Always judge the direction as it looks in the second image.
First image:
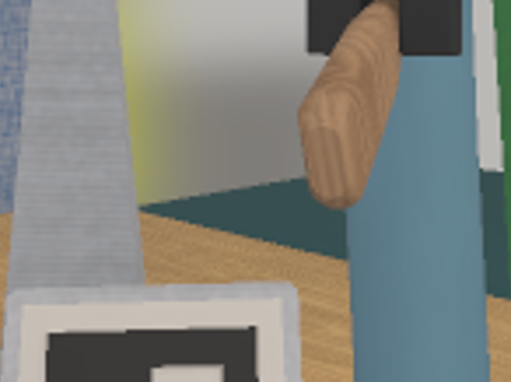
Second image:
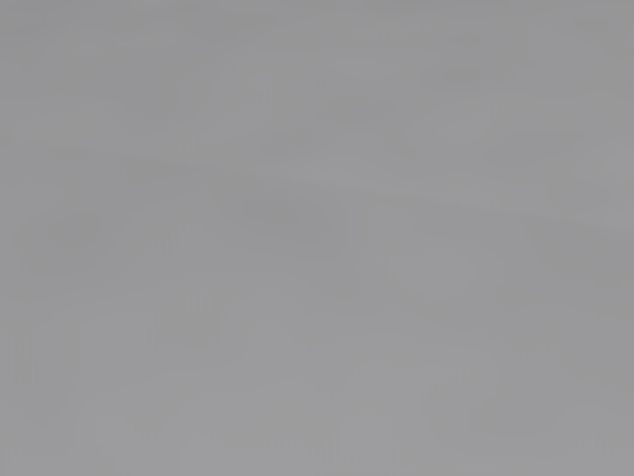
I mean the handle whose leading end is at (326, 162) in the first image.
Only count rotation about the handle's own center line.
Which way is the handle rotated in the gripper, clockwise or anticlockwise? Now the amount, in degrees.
Clockwise, 6°
